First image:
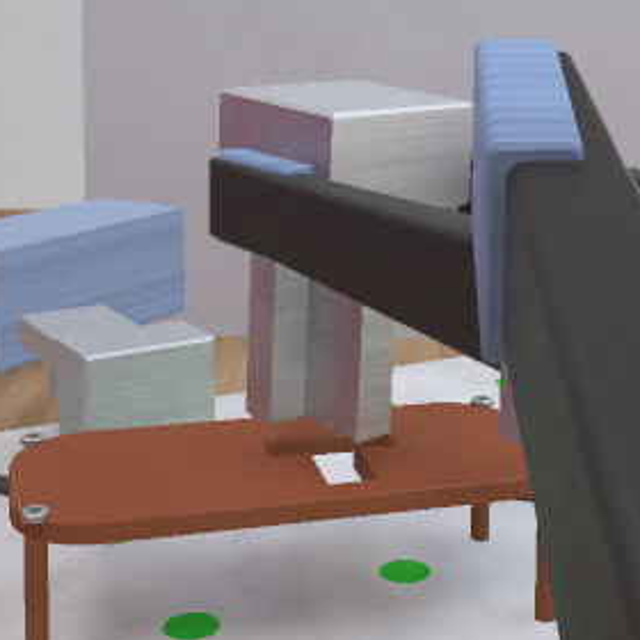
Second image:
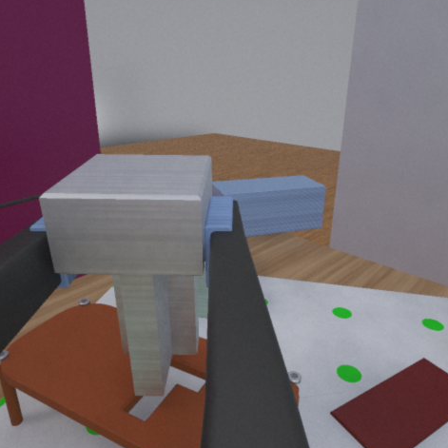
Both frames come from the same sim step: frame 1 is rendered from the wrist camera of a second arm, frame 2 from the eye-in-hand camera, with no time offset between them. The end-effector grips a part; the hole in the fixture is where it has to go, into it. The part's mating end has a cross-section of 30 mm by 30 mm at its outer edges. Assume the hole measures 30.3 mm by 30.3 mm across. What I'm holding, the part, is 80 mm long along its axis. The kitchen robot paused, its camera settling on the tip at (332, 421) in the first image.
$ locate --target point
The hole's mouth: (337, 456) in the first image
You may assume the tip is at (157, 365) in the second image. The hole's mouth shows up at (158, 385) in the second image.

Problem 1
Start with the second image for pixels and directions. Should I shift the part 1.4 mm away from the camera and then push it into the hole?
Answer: Not yet. That move goes the wrong way. Tilt the part's top 3.4° away from the camera, pivoting on its tip. Roll it 25.7° clockwise, as seen from its top. Move the part 1.4 mm toward the camera. Then push it straight in.
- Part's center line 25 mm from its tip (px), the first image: (337, 321)
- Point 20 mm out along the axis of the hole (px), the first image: (337, 376)
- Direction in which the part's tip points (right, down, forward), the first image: [-0.05, 0.99, 0.15]
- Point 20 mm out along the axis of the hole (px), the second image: (155, 344)
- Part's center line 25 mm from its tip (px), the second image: (152, 314)
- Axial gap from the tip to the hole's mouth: 8.5 mm
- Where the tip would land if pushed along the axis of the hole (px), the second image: (158, 382)
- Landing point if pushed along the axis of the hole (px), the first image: (332, 455)
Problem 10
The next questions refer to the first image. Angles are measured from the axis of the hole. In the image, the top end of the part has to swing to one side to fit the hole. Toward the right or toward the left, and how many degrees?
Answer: Toward the left, 2.1°
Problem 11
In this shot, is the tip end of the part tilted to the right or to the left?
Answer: It's tilted to the left.
